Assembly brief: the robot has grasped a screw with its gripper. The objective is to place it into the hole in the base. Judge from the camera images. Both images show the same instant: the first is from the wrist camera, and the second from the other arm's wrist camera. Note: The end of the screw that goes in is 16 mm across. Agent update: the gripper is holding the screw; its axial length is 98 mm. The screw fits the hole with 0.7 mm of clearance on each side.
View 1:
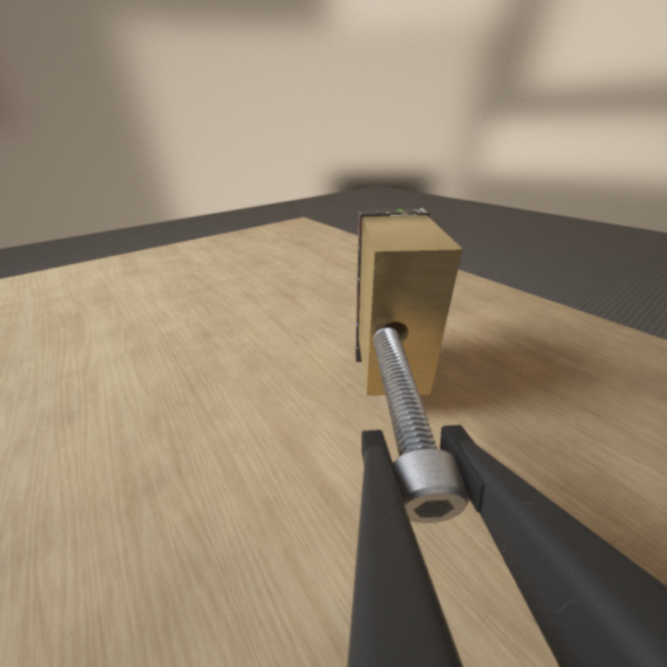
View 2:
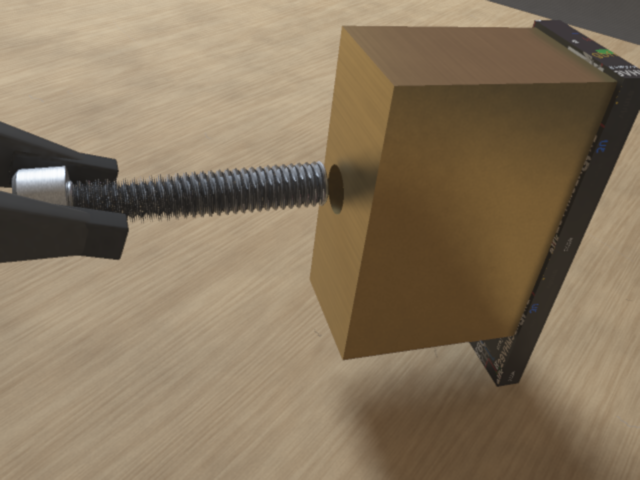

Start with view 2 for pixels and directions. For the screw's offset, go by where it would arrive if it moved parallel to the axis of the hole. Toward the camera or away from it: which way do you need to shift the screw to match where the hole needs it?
Toward

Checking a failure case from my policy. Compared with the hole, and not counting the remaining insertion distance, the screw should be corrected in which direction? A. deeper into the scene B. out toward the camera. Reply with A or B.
B

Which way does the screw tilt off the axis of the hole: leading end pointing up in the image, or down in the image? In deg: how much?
1 degree up

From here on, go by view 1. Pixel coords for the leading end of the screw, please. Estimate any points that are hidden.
[386, 337]

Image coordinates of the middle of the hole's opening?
[394, 333]

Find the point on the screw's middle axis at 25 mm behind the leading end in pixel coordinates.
[393, 365]

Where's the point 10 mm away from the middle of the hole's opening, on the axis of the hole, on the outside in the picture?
[397, 343]

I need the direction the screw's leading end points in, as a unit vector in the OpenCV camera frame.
[-0.02, -0.58, 0.81]

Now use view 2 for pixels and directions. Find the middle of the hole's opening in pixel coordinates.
[335, 189]

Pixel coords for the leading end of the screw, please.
[322, 183]

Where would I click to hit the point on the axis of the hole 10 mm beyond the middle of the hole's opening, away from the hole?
[307, 191]

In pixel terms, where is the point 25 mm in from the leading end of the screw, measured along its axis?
[252, 189]

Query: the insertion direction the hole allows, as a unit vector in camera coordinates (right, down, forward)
[0.96, -0.08, 0.28]

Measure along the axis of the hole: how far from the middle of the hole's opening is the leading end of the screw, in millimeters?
3.3 mm

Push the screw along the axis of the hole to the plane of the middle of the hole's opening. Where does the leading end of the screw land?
[330, 182]

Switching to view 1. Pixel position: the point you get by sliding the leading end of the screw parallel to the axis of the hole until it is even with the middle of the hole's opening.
[385, 334]

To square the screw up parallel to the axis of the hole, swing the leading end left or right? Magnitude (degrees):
1 degree right
